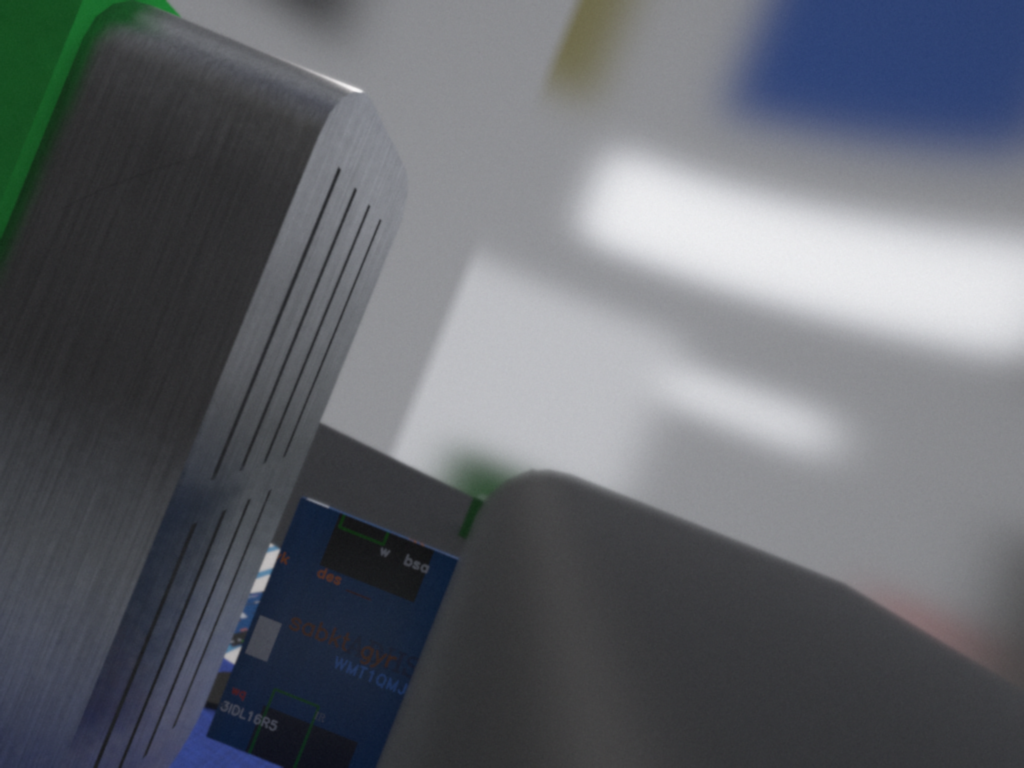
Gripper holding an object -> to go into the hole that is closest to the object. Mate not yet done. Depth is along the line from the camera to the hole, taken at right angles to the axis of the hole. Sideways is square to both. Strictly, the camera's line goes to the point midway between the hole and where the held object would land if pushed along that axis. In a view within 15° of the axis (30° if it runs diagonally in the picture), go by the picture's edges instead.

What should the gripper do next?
Move the object 1.0 mm down in the image and 2.1 mm away from the camera. Then slide it straight in.
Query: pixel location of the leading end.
[254, 615]
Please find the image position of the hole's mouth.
[221, 608]
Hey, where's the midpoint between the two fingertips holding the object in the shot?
[469, 686]
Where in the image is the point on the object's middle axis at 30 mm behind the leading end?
[386, 668]
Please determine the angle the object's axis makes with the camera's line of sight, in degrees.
76 degrees
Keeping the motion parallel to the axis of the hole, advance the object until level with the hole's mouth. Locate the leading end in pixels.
[222, 602]
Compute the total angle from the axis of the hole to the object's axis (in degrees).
0 degrees
